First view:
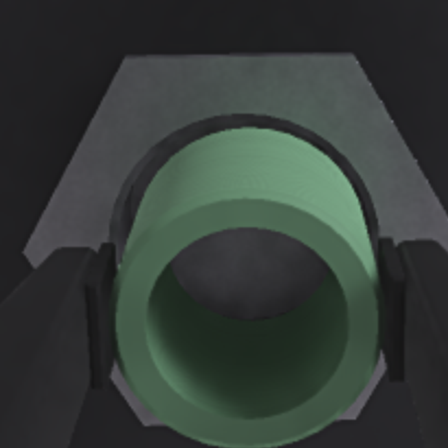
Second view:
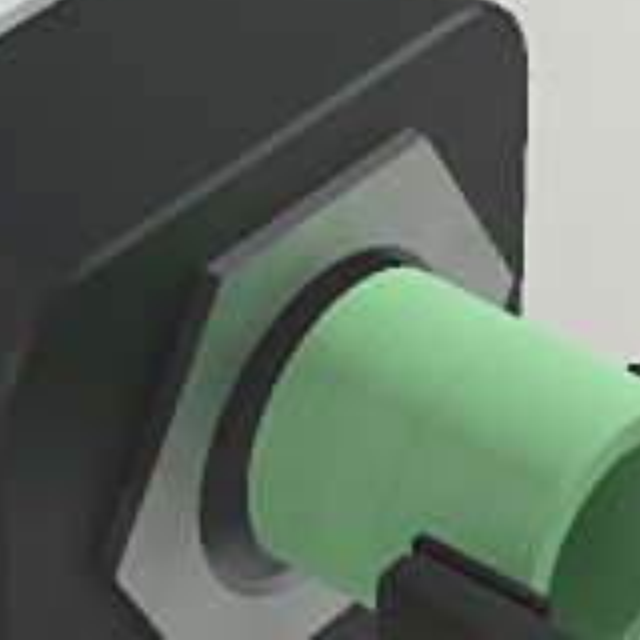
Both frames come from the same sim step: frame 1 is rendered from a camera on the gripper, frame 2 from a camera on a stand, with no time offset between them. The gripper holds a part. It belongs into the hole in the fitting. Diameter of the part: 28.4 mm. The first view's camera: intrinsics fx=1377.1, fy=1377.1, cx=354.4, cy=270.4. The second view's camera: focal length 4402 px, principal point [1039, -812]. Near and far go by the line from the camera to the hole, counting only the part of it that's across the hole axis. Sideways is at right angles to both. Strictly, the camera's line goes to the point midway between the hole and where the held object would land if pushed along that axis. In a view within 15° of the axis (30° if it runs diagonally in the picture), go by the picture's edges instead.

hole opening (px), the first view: [245, 247]
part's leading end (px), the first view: [250, 241]
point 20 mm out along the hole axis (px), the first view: [242, 297]
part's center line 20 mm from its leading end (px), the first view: [249, 291]
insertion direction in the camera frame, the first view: [-0.06, -0.30, 0.95]
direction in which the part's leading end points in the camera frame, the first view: [-0.06, -0.30, 0.95]
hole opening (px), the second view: [325, 420]
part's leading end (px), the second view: [352, 413]
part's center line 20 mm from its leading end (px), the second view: [521, 500]
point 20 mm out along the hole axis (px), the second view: [493, 507]
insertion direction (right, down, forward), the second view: [-0.84, -0.26, 0.48]
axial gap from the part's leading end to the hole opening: 2.6 mm
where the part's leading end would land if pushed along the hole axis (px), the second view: [331, 402]
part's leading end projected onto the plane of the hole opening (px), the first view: [251, 235]
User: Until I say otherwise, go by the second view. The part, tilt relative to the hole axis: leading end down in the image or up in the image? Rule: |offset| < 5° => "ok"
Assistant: ok
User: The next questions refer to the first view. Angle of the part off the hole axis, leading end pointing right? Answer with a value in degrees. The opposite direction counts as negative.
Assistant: 0
